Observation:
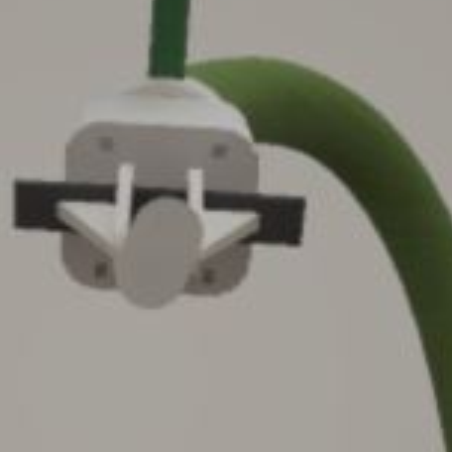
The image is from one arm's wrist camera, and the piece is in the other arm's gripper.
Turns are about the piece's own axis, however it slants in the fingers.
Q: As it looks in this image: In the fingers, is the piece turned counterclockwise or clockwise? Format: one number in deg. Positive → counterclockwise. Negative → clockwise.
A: -19.4

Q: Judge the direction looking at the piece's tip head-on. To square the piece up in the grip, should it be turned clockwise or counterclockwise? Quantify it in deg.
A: 19.4 degrees counterclockwise

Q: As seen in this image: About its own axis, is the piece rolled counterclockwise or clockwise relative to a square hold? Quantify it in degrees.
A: 19.4 degrees clockwise

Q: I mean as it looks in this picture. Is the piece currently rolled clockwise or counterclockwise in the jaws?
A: clockwise
